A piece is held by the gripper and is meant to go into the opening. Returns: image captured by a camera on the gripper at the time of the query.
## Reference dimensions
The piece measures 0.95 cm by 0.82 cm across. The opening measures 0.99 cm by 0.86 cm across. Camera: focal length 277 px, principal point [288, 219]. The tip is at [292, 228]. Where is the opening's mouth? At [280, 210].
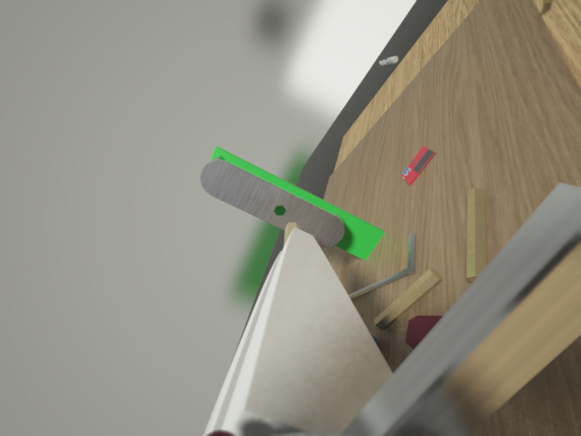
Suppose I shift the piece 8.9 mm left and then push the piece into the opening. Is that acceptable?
Not yet. Tilt the piece's rear end 5° away from the camera, pivoting on its tip. Then make that move, and guide it straight in.
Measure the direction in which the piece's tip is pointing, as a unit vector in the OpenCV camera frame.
[0.01, -0.27, 0.96]
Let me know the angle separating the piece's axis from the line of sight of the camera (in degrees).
17°
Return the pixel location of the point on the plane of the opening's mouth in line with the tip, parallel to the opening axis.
[291, 211]
